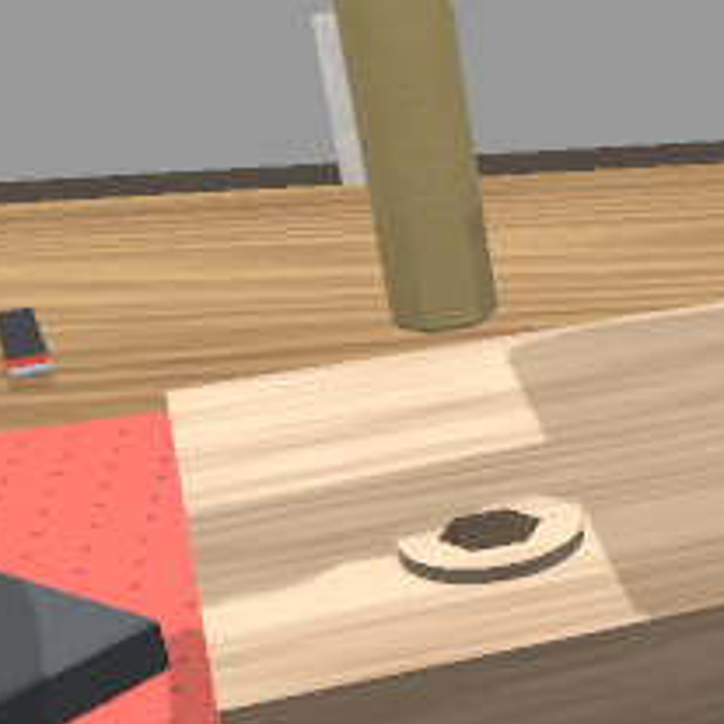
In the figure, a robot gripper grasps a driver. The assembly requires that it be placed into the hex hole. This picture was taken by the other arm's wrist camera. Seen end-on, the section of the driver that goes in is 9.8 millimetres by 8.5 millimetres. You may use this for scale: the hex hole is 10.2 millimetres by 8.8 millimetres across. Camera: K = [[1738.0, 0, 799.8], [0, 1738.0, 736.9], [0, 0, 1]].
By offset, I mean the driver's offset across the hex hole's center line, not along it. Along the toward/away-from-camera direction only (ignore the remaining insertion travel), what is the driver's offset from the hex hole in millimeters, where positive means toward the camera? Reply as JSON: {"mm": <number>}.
{"mm": -6.5}

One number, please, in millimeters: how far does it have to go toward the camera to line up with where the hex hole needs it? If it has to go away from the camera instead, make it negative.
+6.5 mm

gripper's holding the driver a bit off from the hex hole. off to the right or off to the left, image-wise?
to the left
